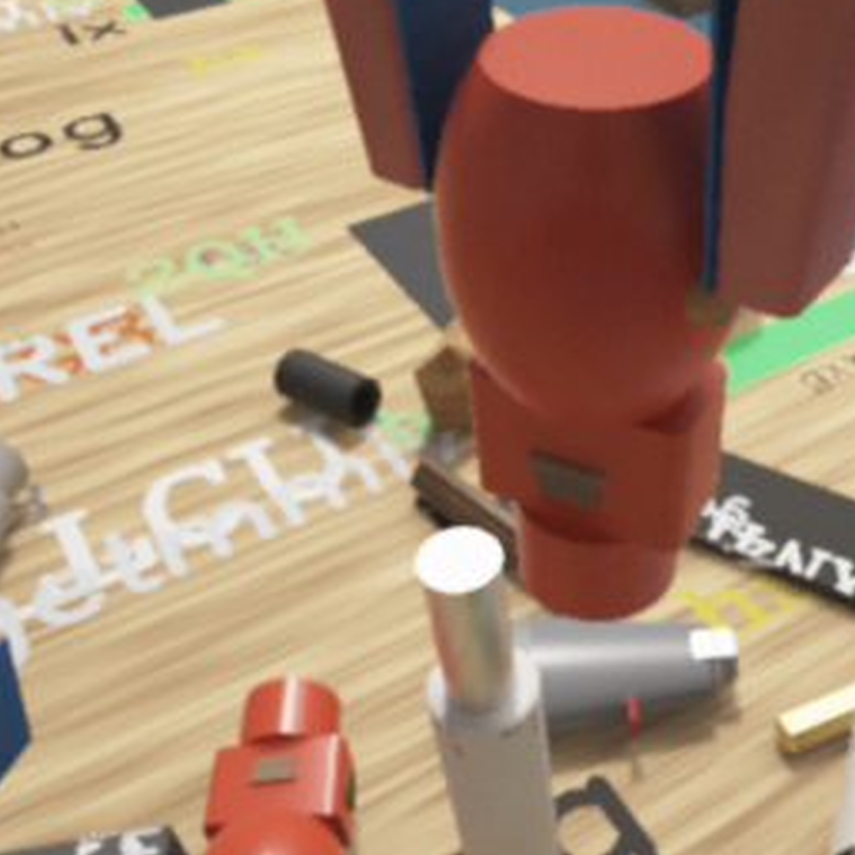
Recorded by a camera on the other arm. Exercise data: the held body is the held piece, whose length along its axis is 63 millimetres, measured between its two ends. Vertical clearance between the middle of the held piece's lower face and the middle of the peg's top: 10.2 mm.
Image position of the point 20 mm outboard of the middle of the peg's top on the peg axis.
(439, 449)
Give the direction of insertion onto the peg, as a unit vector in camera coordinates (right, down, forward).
[0.01, 0.69, 0.72]
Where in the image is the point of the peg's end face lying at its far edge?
(457, 529)
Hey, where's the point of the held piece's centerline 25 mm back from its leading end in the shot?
(598, 406)
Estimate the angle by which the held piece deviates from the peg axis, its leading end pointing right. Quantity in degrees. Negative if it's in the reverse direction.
-2
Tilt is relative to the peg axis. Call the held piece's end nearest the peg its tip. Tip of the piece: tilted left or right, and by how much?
Left by 2°
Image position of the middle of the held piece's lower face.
(598, 562)
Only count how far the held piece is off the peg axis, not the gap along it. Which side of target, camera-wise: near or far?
Near.
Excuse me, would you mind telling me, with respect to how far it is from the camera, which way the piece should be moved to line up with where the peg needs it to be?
Farther from the camera
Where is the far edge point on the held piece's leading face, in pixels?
(588, 507)
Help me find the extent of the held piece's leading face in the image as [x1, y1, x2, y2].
[519, 507, 677, 624]
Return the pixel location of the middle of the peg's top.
(459, 559)
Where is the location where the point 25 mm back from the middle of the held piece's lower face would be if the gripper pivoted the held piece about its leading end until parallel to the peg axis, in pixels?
(590, 405)
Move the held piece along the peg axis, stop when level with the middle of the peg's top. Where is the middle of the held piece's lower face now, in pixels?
(601, 616)
